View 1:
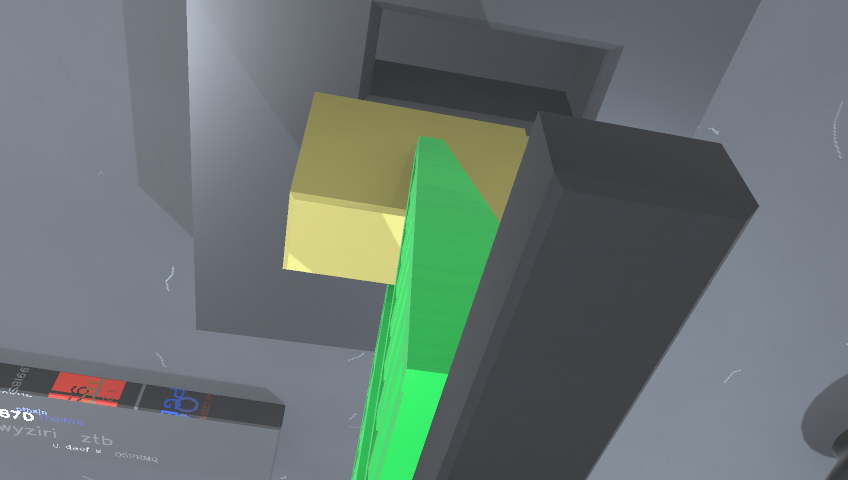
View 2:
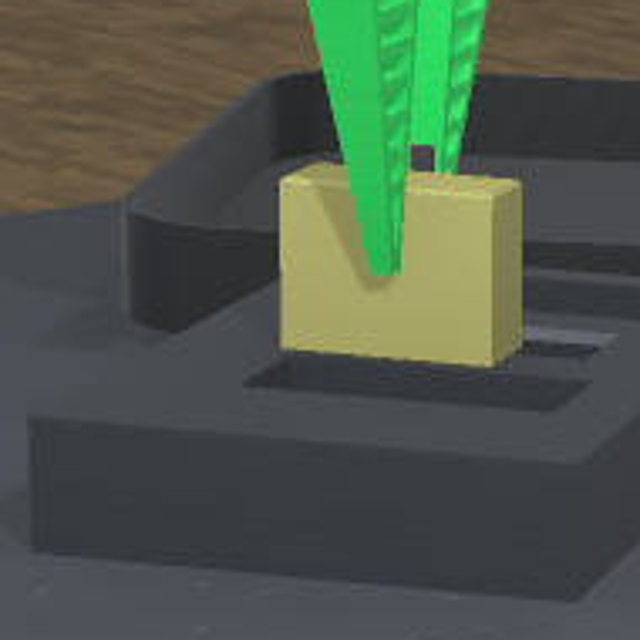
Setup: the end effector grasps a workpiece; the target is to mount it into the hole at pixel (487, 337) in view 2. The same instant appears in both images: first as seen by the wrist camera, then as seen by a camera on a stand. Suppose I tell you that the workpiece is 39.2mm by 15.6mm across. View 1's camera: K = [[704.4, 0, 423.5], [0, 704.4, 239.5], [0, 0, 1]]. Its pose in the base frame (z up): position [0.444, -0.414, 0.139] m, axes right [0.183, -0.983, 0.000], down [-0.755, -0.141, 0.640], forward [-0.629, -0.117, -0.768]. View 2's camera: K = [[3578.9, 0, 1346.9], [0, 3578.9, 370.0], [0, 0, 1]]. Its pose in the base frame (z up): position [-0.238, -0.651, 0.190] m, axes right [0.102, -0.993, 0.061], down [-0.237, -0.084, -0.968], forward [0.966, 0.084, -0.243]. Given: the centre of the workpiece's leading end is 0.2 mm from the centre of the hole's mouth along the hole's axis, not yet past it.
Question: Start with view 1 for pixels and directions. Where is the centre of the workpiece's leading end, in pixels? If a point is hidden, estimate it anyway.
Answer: [413, 143]
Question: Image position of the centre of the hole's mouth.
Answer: [486, 77]
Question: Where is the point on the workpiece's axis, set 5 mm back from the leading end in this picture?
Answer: [413, 158]
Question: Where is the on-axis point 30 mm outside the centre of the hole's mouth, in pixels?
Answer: [500, 173]
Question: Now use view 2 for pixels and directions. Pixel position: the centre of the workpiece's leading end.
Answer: [402, 351]
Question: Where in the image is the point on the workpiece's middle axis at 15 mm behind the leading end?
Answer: [402, 271]
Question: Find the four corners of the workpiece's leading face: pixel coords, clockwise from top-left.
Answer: [287, 351], [317, 333], [516, 351], [489, 369]
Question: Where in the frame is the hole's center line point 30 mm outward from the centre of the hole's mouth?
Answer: [487, 178]
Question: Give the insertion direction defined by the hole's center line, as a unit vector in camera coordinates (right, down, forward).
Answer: [-0.06, 0.97, 0.24]
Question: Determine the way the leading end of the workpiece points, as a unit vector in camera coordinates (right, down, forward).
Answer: [-0.06, 0.97, 0.24]
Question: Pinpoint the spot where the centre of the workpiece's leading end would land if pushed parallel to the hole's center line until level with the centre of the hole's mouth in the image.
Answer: [402, 352]
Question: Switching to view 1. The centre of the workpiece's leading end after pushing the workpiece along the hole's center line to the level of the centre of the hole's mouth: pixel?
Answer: [413, 143]
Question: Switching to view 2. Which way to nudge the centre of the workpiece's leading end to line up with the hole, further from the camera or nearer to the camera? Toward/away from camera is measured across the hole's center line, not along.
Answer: further
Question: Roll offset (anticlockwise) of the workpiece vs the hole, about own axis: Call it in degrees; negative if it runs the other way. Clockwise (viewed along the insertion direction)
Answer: -1
